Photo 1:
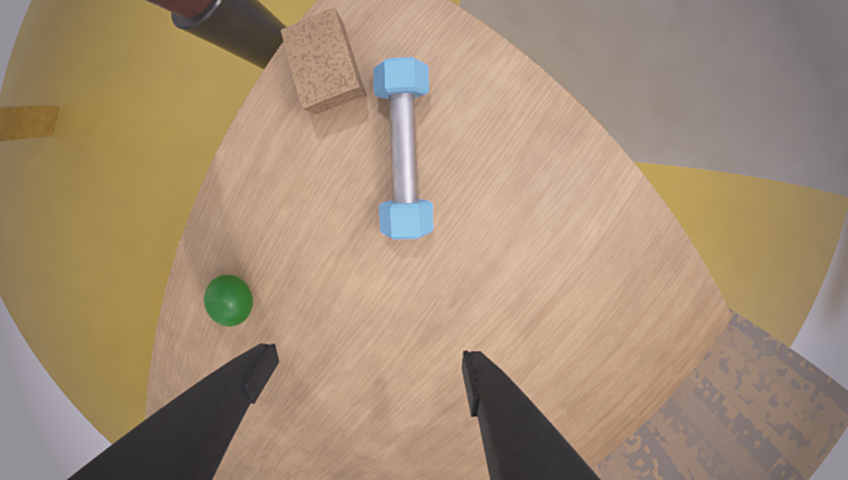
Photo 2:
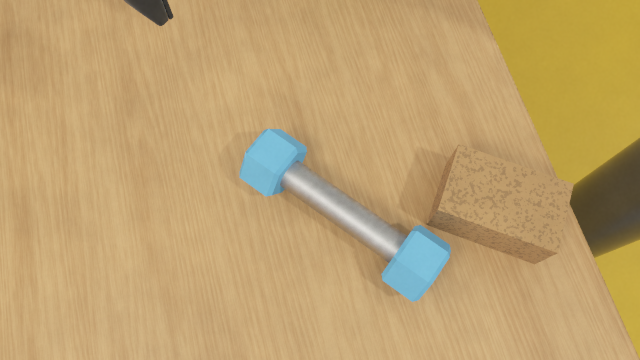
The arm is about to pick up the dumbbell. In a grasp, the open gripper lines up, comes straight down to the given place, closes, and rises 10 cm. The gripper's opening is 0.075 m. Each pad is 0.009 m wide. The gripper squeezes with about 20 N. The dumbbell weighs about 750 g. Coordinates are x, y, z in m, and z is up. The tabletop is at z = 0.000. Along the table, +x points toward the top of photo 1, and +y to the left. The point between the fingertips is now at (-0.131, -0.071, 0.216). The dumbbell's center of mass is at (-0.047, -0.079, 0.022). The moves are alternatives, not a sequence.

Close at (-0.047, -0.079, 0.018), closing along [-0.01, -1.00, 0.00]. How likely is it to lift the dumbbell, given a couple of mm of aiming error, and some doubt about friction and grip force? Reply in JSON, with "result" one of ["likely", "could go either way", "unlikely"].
{"result": "likely"}

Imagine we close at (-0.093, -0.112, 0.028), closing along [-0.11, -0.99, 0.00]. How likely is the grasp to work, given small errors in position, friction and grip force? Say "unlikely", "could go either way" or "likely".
unlikely

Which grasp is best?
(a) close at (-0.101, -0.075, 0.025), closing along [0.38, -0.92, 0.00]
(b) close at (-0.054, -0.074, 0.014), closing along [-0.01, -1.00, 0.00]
(b)

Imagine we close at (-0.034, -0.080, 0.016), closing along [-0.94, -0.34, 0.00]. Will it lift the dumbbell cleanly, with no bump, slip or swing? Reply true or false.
false

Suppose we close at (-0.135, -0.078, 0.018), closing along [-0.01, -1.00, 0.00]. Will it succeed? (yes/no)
no

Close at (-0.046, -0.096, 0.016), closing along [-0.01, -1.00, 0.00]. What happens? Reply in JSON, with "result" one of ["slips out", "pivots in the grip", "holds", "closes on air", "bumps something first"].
{"result": "holds"}
